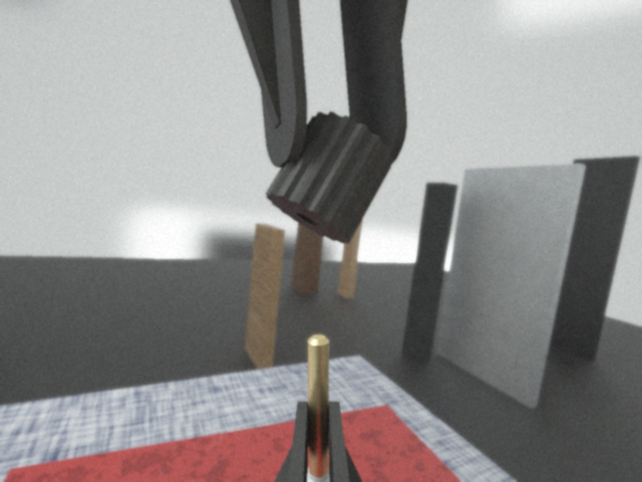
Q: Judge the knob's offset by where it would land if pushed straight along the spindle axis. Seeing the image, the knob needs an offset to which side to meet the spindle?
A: The right

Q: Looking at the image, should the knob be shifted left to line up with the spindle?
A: No

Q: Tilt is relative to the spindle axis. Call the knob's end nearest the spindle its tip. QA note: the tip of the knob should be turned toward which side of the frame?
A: Right

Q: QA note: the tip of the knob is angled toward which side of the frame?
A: Left

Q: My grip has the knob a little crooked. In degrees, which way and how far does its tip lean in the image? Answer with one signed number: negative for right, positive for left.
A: 30°

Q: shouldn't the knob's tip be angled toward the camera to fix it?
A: no

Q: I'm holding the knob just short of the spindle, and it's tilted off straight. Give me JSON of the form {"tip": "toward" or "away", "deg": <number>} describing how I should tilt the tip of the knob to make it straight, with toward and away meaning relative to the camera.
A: {"tip": "away", "deg": 15}

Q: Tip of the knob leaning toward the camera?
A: Yes

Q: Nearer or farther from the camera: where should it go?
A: farther

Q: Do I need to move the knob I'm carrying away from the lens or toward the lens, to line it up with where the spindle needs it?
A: I need to move it away from the lens.

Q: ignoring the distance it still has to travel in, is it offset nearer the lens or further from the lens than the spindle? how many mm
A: nearer the lens, 2.6 mm
